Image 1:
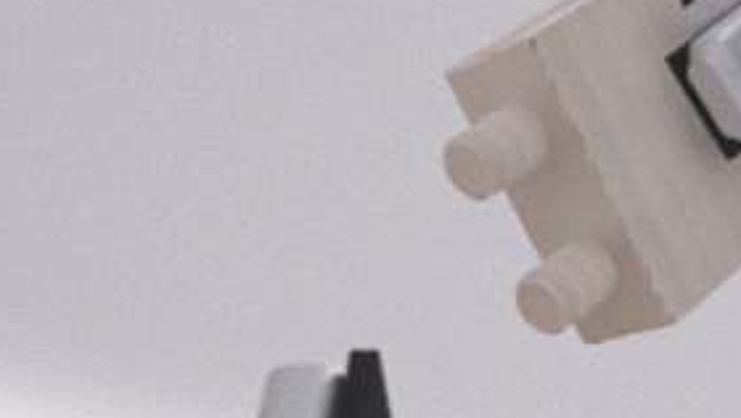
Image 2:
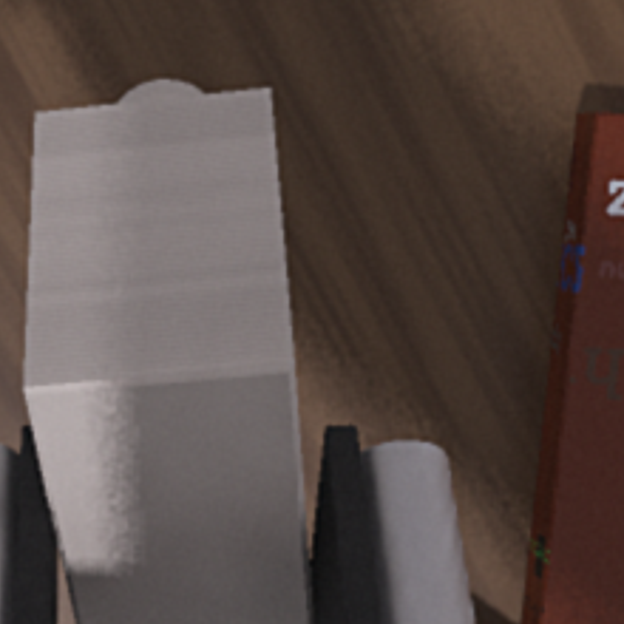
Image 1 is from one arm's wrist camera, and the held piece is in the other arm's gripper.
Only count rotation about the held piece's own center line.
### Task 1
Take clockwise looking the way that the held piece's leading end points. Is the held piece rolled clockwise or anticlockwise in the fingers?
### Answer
Anticlockwise
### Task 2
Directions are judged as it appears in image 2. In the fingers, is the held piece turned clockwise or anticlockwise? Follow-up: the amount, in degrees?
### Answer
7° anticlockwise
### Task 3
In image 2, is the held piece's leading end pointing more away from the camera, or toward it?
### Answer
Away
